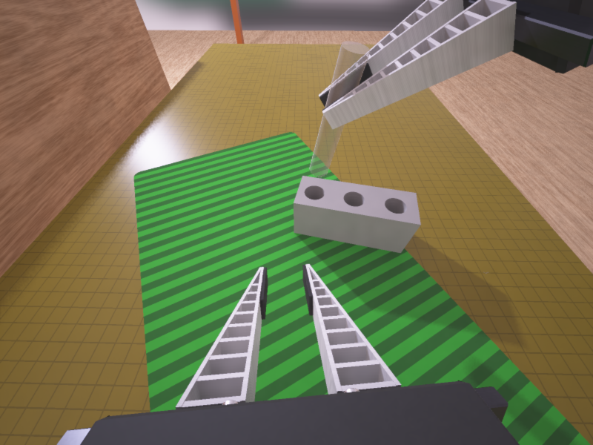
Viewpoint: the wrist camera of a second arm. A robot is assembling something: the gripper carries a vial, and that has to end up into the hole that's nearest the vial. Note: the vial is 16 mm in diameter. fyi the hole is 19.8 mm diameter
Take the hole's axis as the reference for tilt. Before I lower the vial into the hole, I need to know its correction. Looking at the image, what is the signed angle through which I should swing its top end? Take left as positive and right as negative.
9°

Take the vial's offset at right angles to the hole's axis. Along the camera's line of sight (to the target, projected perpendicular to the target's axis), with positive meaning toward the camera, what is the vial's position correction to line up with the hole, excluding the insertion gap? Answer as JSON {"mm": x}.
{"mm": -3.3}

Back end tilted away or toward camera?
toward

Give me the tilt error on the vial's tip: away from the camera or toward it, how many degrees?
Away from the camera, 5°

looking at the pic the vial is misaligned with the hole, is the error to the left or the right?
to the right

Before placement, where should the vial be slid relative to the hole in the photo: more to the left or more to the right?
It should be slid more to the left.

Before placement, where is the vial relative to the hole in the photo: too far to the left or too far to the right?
It's too far to the right.
